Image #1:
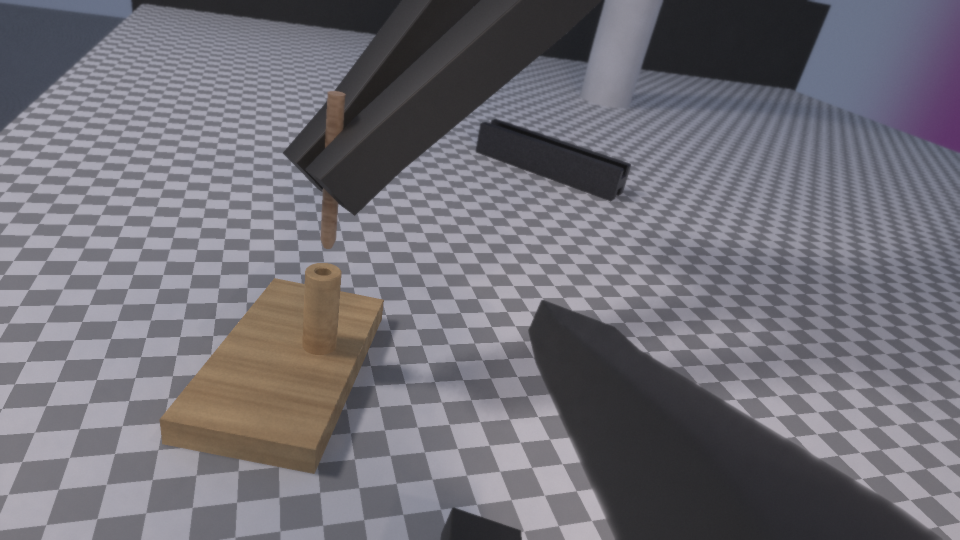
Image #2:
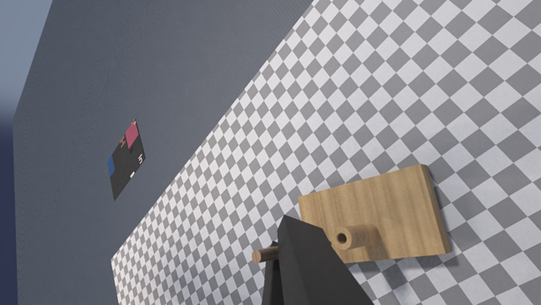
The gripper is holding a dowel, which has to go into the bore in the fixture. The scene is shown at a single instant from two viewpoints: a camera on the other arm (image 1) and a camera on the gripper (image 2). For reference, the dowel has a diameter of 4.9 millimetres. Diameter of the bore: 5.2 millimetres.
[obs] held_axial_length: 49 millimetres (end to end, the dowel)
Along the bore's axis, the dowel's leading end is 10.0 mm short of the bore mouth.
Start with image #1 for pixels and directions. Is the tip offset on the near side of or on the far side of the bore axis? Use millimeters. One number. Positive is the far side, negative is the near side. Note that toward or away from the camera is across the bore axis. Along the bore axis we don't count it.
-1.5

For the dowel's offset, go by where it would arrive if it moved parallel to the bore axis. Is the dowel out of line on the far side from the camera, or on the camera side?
On the camera side, 1.5 mm.
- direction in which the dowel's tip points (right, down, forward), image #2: [0.68, 0.10, 0.72]
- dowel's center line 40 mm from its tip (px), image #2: (273, 253)
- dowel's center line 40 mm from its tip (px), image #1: (334, 126)
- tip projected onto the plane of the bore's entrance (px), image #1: (326, 273)

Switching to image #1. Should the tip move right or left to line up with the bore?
left

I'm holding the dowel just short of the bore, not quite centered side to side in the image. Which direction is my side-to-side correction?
Leftward.
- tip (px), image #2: (329, 243)
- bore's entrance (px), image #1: (323, 270)
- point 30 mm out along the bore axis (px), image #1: (328, 187)
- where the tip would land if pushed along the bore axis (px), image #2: (340, 241)
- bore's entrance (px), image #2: (341, 238)
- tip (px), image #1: (327, 246)
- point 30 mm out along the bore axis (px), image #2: (305, 244)
